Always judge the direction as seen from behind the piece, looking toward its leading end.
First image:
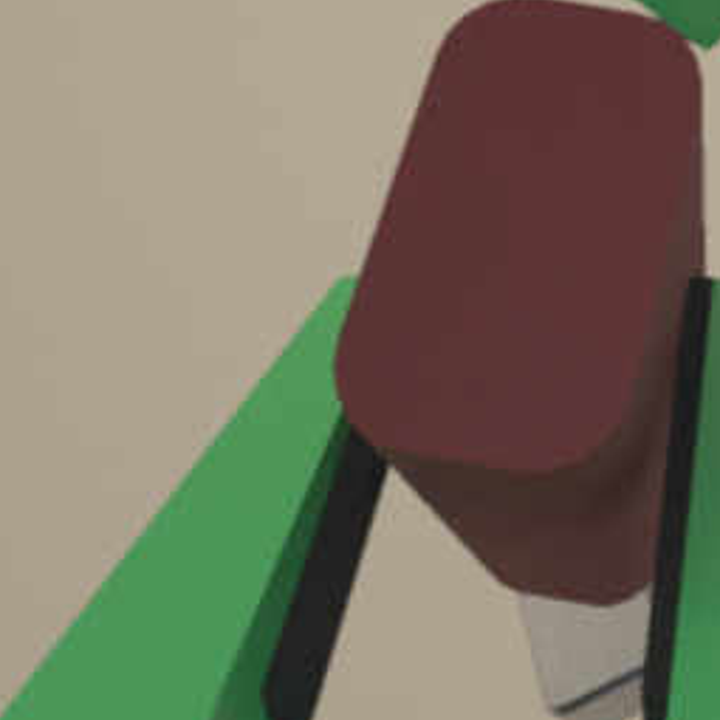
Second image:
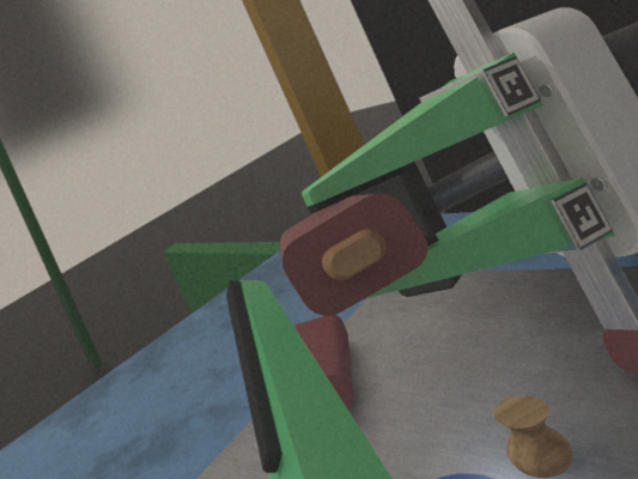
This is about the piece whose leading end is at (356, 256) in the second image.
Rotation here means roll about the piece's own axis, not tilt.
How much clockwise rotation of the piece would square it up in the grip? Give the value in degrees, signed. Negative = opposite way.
-9
